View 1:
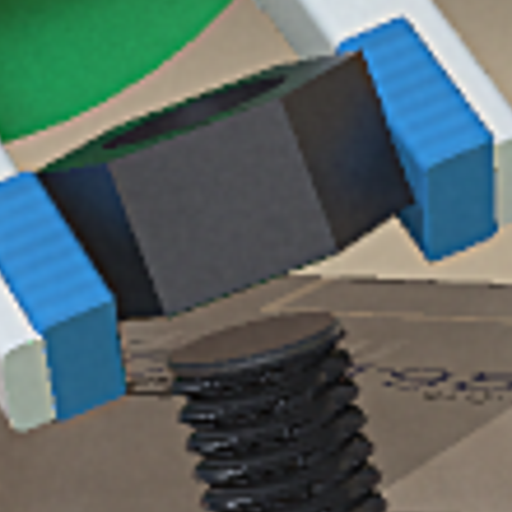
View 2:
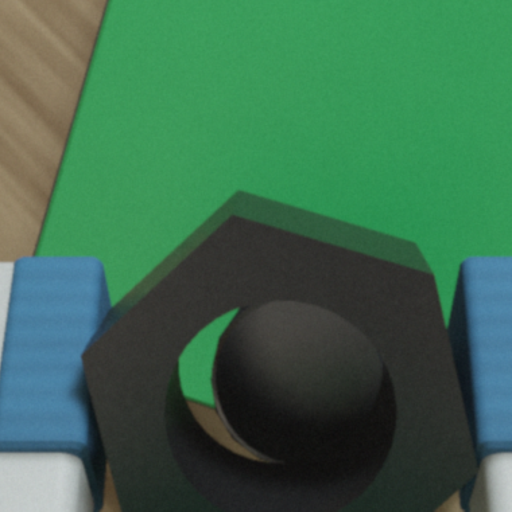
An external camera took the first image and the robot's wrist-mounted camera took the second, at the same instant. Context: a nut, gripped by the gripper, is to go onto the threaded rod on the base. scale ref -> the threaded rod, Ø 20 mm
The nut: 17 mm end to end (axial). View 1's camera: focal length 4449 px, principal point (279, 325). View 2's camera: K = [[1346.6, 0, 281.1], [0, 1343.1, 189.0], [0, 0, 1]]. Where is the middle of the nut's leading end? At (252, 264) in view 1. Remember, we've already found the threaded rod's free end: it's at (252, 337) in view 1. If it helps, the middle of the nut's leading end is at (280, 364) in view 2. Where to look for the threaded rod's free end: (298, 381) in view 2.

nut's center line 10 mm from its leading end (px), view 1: (218, 174)
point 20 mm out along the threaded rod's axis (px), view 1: (205, 155)
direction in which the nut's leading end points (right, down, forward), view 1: [0.35, 0.92, 0.15]
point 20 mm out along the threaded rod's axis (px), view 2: (279, 426)
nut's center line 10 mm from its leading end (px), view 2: (280, 392)
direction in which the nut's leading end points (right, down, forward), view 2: [0.00, -0.13, 0.99]
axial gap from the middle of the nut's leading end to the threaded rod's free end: 8.1 mm
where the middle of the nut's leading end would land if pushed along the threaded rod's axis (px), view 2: (288, 349)
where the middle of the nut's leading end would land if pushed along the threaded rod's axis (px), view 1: (271, 338)
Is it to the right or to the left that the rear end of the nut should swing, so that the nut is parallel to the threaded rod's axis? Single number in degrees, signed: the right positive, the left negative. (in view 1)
7
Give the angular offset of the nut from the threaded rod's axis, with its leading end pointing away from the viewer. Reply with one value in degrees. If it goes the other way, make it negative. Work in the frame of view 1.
-2
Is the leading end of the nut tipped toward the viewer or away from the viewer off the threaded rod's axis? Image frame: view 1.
toward
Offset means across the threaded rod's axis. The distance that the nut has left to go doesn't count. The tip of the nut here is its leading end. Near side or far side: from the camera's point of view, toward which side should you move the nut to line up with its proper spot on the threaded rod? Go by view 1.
Far side
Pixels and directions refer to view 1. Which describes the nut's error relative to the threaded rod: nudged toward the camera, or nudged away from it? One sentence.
It's nudged toward the camera.
